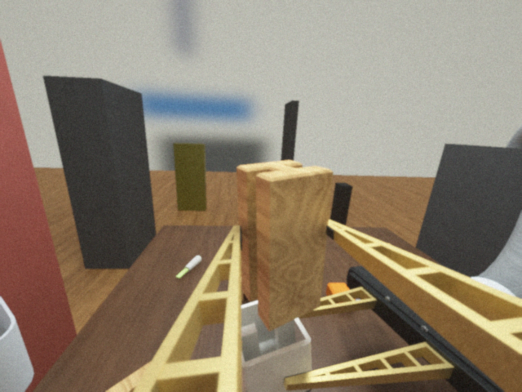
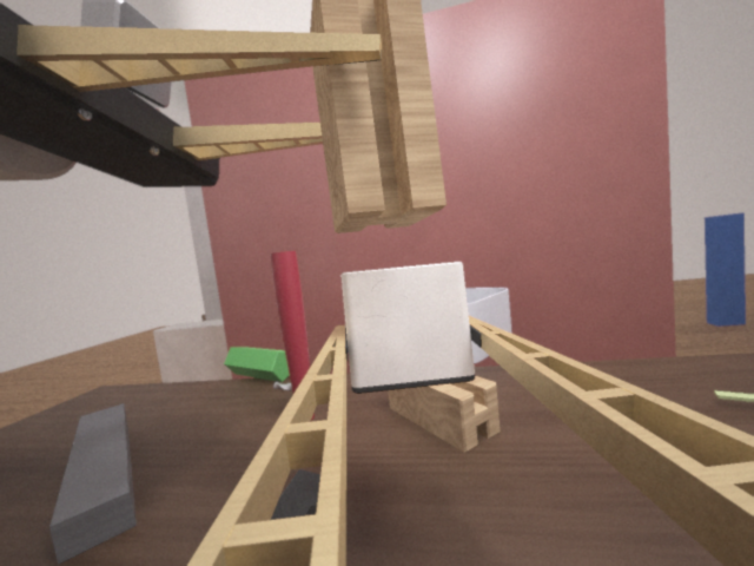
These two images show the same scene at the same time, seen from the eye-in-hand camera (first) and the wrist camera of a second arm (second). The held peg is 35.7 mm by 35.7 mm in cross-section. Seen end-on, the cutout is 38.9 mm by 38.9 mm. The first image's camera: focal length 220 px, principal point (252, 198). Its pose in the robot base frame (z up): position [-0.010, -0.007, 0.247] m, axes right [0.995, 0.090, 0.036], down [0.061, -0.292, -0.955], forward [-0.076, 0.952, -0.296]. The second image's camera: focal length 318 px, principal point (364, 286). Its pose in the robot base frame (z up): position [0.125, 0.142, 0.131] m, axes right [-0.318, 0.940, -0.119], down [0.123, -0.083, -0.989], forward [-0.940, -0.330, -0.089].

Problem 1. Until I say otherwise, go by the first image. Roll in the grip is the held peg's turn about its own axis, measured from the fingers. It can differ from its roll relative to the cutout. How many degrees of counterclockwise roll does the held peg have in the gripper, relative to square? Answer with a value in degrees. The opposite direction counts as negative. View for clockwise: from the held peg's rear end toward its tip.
23

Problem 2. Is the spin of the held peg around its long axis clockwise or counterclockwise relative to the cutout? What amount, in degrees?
11 degrees counterclockwise

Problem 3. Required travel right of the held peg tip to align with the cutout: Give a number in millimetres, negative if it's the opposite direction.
-10.3

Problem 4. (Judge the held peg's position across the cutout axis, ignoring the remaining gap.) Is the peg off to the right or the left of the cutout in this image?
The right

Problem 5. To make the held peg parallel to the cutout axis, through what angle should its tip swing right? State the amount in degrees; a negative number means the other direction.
5

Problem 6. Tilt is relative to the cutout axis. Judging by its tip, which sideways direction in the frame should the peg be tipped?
Right

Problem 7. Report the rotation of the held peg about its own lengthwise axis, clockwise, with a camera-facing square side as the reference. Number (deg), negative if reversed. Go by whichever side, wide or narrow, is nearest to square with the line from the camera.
-34

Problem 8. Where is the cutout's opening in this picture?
(265, 323)

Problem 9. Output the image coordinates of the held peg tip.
(278, 299)

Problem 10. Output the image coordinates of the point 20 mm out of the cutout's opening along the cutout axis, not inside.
(262, 299)

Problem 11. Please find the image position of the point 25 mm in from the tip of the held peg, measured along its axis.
(279, 266)

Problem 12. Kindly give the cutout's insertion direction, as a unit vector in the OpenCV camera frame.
[0.11, 0.95, 0.31]

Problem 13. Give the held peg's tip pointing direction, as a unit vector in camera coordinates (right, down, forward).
[0.02, 0.95, 0.32]

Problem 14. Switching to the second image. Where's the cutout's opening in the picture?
(395, 273)

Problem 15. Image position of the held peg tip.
(384, 222)

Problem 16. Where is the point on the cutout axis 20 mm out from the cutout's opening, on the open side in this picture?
(390, 227)

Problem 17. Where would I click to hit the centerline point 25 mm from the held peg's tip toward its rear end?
(376, 159)

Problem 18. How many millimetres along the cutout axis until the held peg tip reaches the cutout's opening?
19.8 mm

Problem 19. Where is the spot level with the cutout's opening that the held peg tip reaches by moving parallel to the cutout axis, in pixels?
(389, 271)

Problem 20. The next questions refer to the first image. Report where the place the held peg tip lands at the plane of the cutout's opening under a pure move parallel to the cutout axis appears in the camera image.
(280, 323)

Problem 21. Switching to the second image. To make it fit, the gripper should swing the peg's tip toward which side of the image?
Left

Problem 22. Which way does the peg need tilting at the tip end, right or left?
Left

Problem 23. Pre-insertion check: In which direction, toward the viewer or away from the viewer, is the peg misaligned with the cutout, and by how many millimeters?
Toward the viewer, 10.1 mm
